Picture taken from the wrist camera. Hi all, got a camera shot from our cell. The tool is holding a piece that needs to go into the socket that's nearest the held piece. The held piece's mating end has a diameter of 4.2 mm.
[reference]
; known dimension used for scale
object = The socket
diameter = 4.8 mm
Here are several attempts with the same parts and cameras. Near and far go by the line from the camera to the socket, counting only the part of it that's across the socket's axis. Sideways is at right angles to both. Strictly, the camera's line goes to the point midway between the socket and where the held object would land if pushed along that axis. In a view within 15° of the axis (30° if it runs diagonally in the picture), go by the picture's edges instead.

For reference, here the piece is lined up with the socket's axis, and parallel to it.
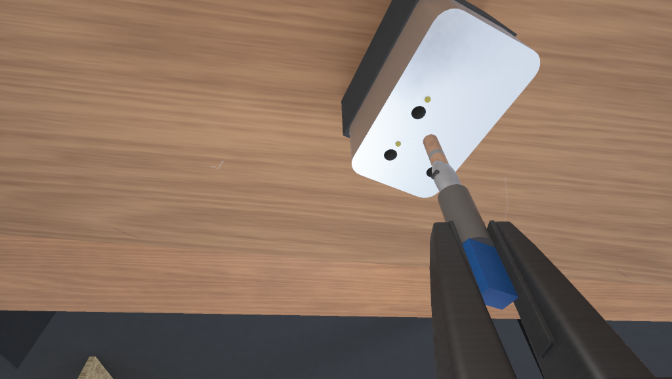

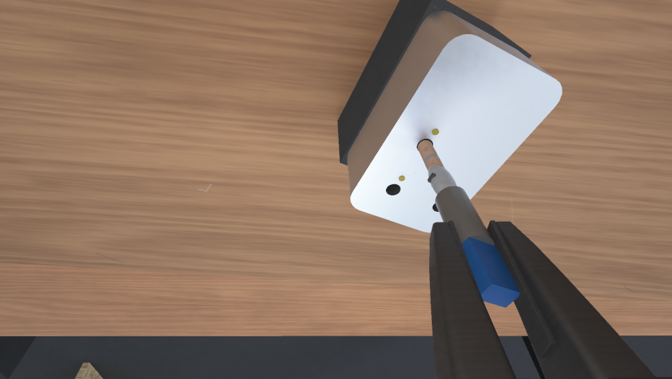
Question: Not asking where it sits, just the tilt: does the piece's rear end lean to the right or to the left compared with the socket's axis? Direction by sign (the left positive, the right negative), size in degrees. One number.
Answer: -2
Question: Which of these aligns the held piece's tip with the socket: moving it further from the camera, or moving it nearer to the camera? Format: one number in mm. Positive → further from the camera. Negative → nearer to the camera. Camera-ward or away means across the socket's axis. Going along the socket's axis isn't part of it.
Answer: +0.1
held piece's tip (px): [424, 146]
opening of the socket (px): [424, 145]
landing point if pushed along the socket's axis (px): [424, 145]

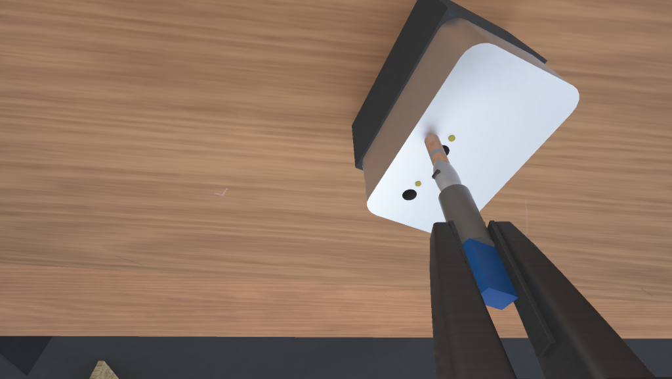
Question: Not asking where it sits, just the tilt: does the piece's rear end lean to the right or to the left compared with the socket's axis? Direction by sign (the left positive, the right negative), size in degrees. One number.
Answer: 0
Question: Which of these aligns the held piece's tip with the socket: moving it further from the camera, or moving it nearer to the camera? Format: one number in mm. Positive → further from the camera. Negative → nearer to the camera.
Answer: +5.5
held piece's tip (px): [431, 139]
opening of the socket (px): [441, 151]
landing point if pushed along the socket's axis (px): [431, 139]

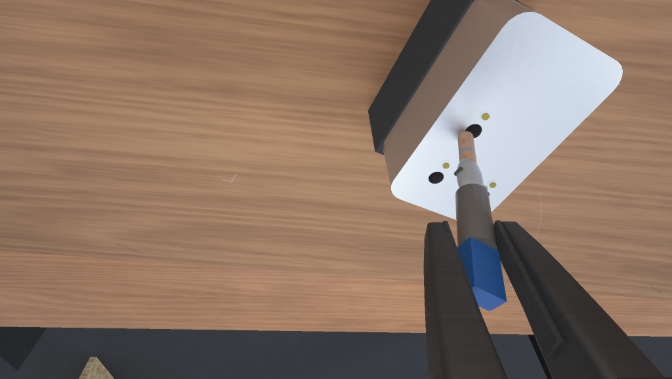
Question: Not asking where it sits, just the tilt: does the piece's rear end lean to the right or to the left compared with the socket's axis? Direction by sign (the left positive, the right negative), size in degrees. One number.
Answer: +11
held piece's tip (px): [465, 137]
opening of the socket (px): [473, 131]
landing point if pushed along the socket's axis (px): [464, 136]
